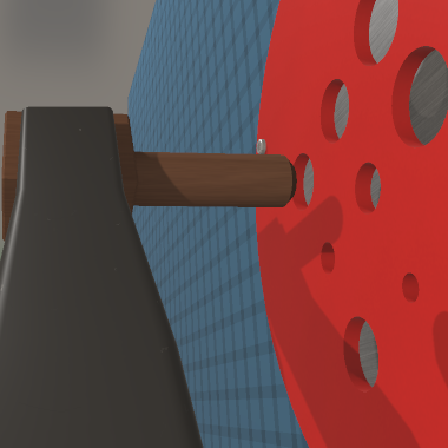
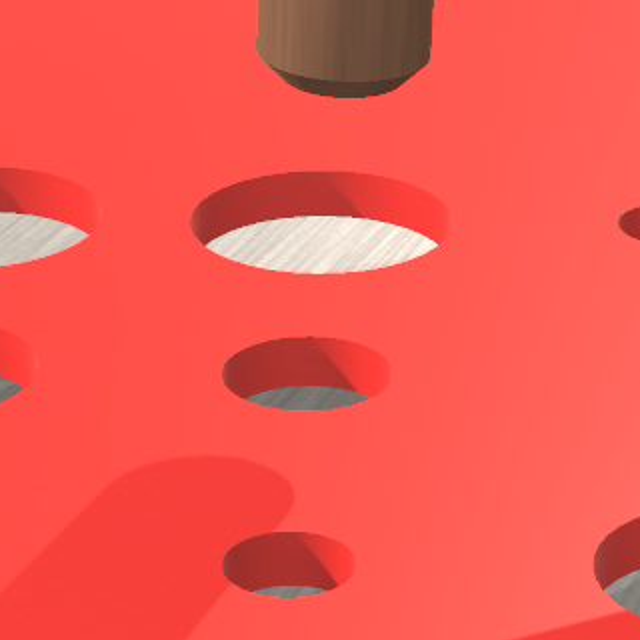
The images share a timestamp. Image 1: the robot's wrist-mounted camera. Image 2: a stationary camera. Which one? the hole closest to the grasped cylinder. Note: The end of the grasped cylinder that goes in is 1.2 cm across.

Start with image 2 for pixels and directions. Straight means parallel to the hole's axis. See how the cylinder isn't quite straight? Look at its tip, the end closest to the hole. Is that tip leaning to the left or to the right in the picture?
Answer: Left
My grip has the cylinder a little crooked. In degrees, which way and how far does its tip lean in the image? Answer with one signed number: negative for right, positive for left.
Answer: 2°
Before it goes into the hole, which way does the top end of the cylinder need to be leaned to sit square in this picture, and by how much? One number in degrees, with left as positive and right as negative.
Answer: 2°
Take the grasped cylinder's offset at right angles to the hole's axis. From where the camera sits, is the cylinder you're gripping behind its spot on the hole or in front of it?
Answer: Behind
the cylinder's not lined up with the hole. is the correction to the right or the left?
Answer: to the left
